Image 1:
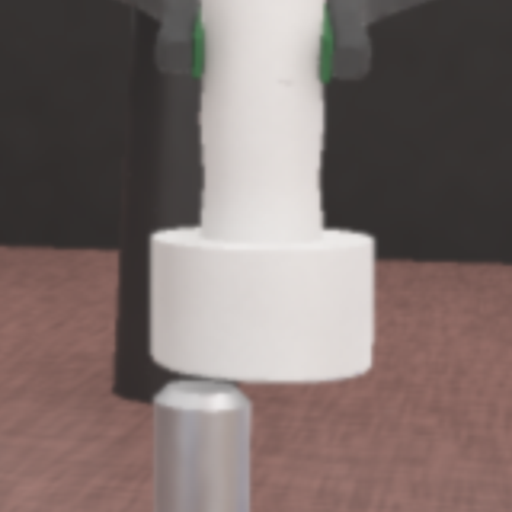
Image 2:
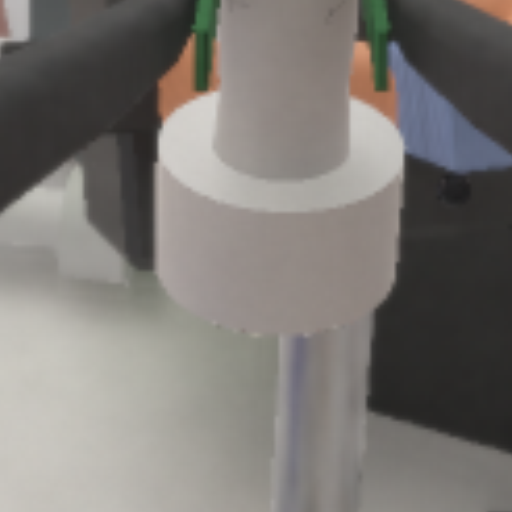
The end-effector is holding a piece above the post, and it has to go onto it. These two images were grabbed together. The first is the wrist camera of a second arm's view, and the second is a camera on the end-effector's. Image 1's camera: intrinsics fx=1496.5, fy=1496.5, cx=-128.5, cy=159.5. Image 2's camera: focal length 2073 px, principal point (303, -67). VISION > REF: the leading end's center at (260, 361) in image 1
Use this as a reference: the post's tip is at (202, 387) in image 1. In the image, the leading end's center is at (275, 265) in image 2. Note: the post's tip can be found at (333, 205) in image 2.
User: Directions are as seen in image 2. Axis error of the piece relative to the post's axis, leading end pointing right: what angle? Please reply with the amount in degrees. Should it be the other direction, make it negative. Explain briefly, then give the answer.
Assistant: Leading end at (275, 265)
20 mm back along its center line: (285, 60)
If it were straight, that would be at (285, 61)
The difference has a component of 0.1 px left
At about 12.29 px/mm, that's 0.1 / 12.29 = 0.0 mm
Its rear end leans asin(0.0 / 20) = 0° that way
Final answer: 0

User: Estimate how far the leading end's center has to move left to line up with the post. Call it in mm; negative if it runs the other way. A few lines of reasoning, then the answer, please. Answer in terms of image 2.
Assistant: Leading end at (275, 265), post at (333, 205)
Gap along the axis ≈ 0.6 mm
Pushed straight on, it lands at (275, 271)
Its miss has a component of 54.4 px left
Scale that way ≈ 11.37 px/mm
Offset = 54.4 / 11.37 = 4.8 mm
Final answer: -4.8

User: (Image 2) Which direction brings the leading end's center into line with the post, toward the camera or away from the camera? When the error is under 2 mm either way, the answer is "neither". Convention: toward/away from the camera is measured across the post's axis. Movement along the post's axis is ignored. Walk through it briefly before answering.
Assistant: Image 2: leading end at (275, 265), post at (333, 205)
Image 1: leading end at (260, 361), post at (202, 387)
Let g be the gap along the axis, d the offset away from image 2's camera, and s the offset to the right in image 2
s ≈ -4.8 mm
In image 2 it looks -5.4 mm out along the axis: 0.84 g + 0.54 d + 0.01 s = -5.4
In image 1 it looks 2.7 mm out along the axis: 0.98 g - 0.2 d + 0.01 s = 2.7
Solving: g = 0.6 mm, d = -10.8 mm
Final answer: away
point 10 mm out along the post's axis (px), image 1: (202, 278)
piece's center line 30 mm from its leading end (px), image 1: (261, 51)
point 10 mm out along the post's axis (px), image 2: (339, 110)
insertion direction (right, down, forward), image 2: [-0.05, 0.90, 0.43]
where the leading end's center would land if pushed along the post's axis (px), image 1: (260, 367)
